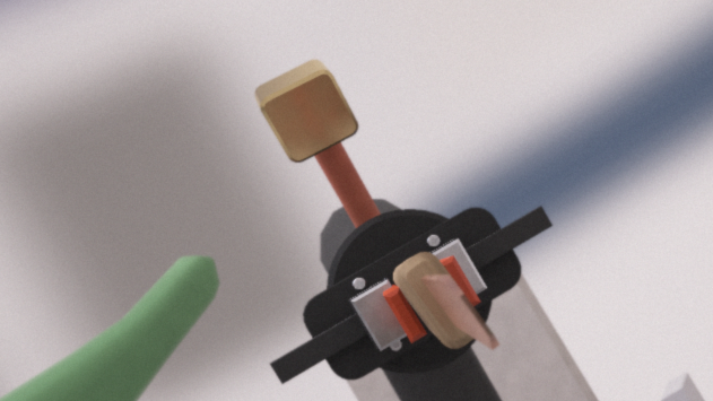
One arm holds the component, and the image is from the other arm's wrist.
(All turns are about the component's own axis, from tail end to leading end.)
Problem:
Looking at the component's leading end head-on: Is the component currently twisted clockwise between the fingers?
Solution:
no

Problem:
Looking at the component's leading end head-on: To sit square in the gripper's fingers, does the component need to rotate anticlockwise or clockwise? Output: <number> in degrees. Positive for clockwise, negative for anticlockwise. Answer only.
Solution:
+6

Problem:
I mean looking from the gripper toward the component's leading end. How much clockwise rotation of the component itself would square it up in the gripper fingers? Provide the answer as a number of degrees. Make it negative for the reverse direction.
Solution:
-6

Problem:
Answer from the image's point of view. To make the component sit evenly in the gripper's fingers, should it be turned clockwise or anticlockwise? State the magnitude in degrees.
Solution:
6 degrees clockwise

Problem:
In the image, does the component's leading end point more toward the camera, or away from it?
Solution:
toward
